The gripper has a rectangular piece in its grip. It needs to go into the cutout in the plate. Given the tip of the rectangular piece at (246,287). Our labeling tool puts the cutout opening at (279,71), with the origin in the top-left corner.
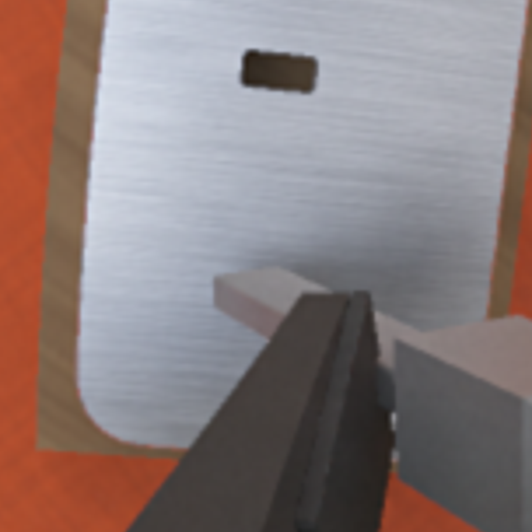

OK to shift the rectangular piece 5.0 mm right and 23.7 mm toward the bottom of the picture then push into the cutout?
Not yet. That move goes the wrong way. Swing the rectangular piece's back end 21.7 deg left and 3.0 deg toward the top of the picture, pivoting on its leading end. Twist it 7.9 deg clockwise, as seen from its back end. Move the rectangular piece 5.0 mm right and 23.7 mm toward the top of the picture. Then guide it straight in.

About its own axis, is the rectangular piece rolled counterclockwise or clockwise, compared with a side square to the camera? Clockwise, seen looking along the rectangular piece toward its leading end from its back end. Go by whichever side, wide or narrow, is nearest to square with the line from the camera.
Counterclockwise
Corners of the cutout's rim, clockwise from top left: (243,48), (320,56), (315,95), (238,87)
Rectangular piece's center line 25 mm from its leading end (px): (349,340)
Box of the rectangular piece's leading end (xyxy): [215, 270, 277, 304]
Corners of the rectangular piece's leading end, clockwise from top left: (215,278), (276,270), (277,295), (216,304)
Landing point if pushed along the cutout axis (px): (245,274)
